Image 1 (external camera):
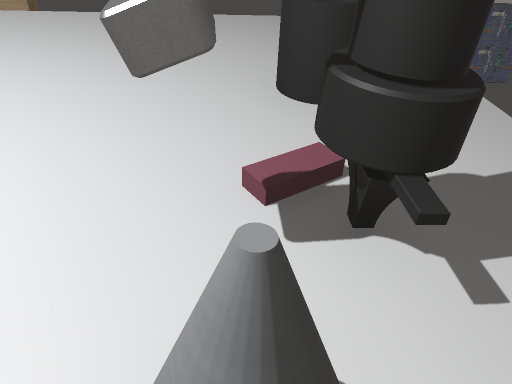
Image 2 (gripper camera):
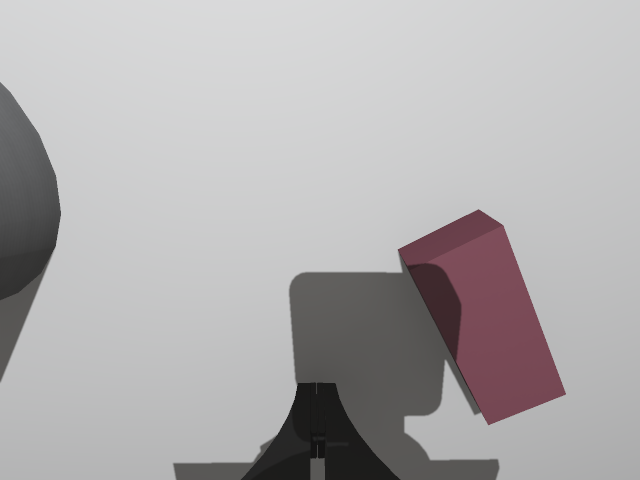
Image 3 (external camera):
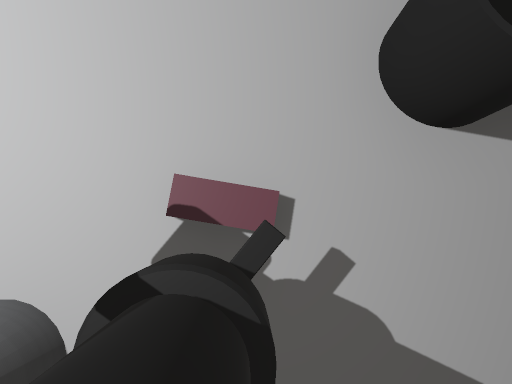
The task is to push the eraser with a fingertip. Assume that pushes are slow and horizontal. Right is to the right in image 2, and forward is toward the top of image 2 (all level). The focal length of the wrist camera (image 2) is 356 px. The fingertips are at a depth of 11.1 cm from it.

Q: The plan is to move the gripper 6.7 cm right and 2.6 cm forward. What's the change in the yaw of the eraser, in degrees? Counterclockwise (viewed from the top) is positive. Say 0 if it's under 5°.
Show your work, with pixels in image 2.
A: The push goes from (316, 394) to (547, 320).
In image 2, it goes mostly right.
The center of mass is at (483, 323).
The push's line passes below the center of mass.
Pushing right, below the center of mass, turns it counterclockwise.
Answer: 53
